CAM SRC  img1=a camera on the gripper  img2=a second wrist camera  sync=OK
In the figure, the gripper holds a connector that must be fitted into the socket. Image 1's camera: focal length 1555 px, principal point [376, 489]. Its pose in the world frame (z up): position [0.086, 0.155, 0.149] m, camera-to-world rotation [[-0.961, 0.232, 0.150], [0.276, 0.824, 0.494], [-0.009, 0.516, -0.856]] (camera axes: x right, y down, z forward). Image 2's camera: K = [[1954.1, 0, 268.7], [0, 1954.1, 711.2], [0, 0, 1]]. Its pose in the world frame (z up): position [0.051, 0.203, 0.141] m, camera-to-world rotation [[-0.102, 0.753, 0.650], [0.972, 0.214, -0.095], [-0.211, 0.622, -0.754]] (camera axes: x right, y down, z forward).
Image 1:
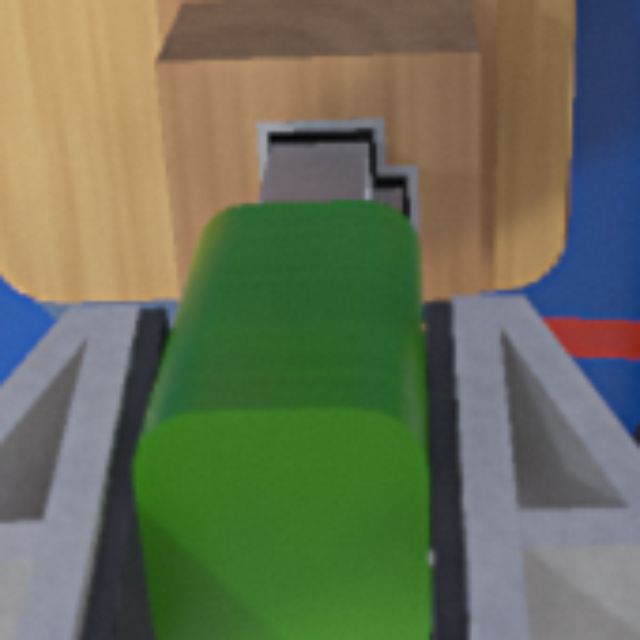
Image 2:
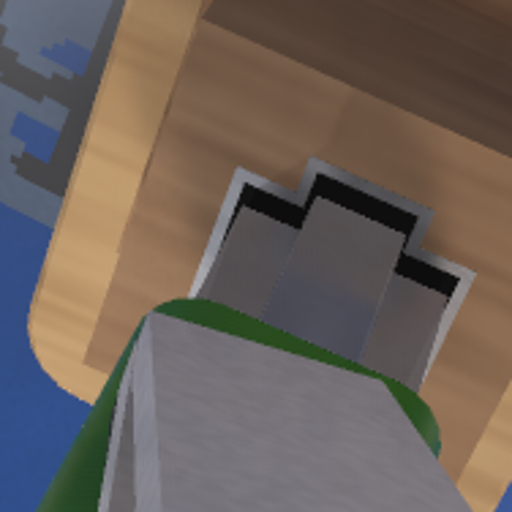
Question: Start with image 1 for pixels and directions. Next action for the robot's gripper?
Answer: It's lined up and straight, so slide it straight in.
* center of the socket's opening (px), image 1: [325, 216]
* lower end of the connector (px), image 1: [323, 224]
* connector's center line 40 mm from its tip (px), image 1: [287, 542]
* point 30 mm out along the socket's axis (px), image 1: [304, 423]
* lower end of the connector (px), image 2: [324, 300]
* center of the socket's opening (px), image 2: [328, 287]
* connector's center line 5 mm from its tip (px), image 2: [305, 346]
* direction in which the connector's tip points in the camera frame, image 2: [0.21, -0.62, 0.75]
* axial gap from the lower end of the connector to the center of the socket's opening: 1.4 mm
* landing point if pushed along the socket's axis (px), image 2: [329, 288]
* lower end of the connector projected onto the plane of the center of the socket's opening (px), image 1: [324, 217]
